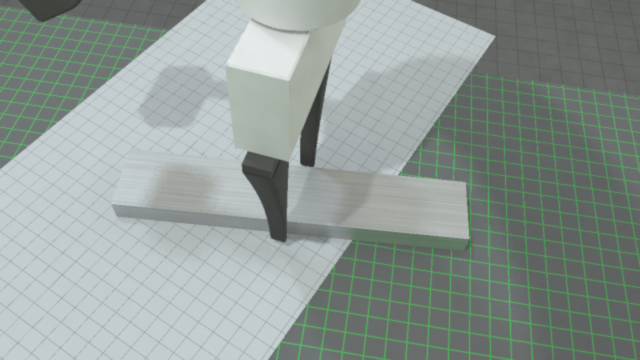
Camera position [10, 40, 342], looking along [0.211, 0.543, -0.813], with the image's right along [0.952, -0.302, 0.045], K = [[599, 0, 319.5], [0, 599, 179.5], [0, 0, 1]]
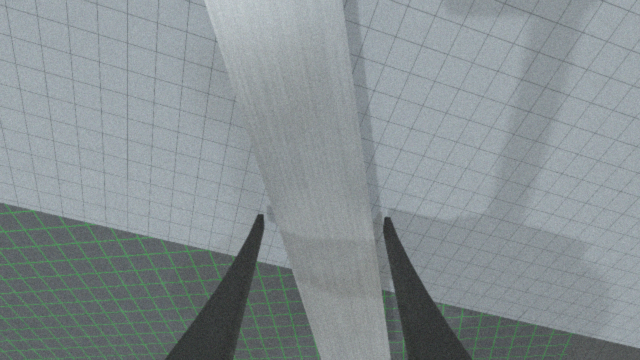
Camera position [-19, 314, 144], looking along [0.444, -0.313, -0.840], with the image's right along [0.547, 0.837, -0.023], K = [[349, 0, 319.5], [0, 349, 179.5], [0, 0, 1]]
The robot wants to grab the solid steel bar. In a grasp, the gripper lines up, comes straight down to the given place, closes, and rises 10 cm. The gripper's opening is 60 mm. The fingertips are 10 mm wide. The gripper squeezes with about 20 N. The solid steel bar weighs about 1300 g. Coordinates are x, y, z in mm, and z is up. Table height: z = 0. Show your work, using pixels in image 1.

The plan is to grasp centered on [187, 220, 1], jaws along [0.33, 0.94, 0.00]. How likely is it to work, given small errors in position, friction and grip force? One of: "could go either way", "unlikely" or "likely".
Open fingertips: [467, 244] and [458, 171]
Their height above the table: 1 mm
Way in: a finger hits the solid steel bar at [467, 235].
Answer: unlikely
